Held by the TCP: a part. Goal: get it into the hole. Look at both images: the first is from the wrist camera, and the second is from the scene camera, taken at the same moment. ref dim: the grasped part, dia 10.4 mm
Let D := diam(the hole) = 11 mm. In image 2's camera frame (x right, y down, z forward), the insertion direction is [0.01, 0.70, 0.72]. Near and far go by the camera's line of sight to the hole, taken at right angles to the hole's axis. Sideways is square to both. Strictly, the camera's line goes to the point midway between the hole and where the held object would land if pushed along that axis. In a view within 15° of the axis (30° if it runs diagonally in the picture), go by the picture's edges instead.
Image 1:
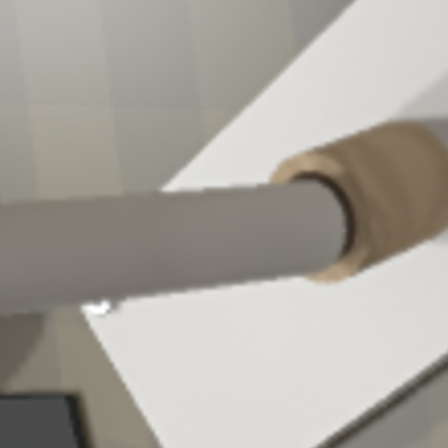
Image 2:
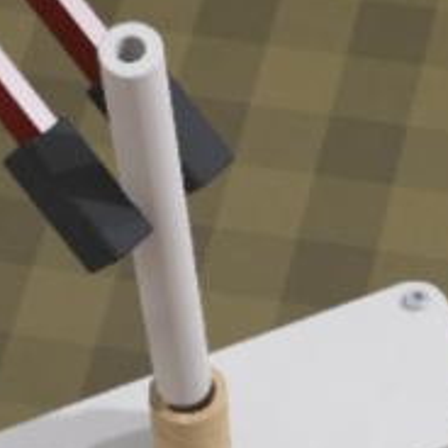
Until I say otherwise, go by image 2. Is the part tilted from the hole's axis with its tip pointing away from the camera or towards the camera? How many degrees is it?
Away, 10 degrees
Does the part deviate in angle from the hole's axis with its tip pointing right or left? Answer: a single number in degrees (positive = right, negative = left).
2
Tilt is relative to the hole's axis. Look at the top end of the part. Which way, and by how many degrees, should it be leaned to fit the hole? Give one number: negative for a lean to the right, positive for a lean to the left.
-2°
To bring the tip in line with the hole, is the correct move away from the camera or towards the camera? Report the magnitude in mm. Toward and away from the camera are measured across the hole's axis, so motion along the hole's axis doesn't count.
Towards, 0.5 mm
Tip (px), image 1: [307, 227]
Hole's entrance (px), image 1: [316, 218]
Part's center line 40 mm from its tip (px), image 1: [42, 255]
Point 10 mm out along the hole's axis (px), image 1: [260, 241]
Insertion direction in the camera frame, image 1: [0.78, -0.19, 0.59]
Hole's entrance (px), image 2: [187, 391]
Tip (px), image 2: [183, 380]
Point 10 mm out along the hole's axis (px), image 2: [184, 358]
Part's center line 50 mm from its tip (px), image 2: [162, 253]
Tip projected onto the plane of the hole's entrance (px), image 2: [184, 389]
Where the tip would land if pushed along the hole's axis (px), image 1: [321, 222]
